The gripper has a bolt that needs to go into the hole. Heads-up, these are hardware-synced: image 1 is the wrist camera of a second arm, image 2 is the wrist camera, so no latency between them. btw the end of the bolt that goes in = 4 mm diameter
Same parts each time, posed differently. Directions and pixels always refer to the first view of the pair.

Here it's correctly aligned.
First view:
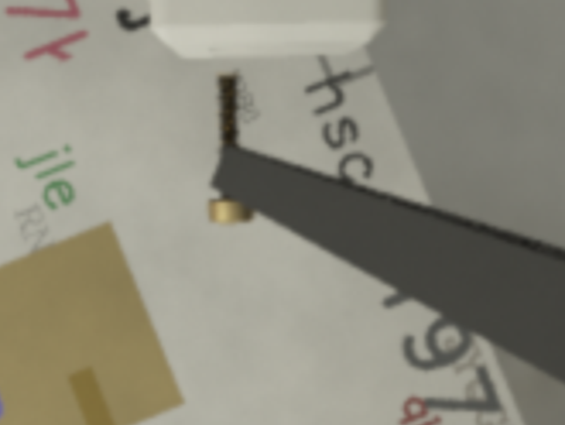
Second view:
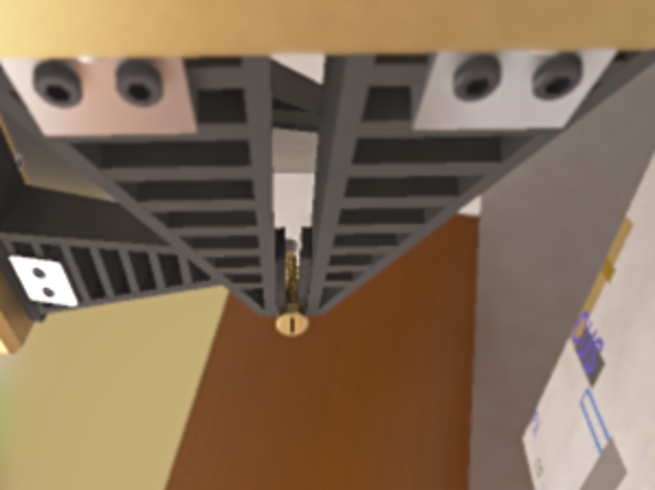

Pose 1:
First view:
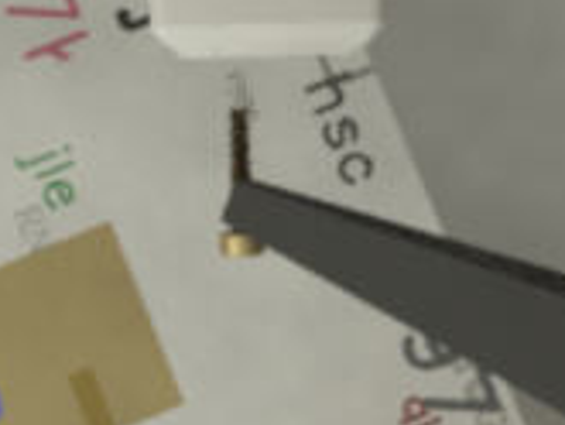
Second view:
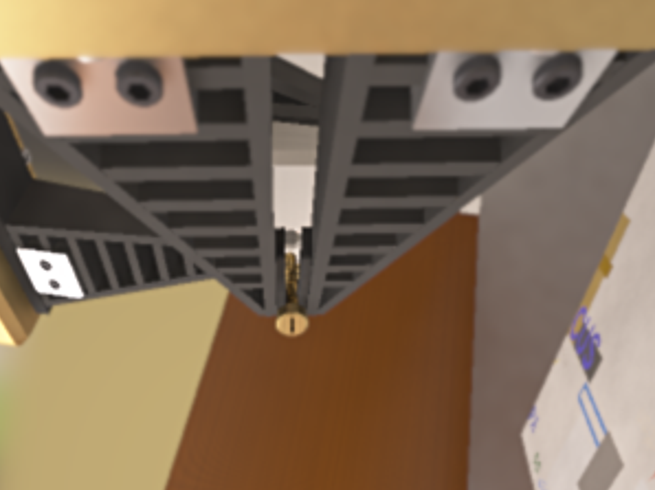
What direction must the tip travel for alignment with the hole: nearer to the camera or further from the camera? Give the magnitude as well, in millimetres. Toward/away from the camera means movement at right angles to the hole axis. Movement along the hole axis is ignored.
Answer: 0.6 mm further

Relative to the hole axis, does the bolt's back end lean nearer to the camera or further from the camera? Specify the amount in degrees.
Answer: 0 deg
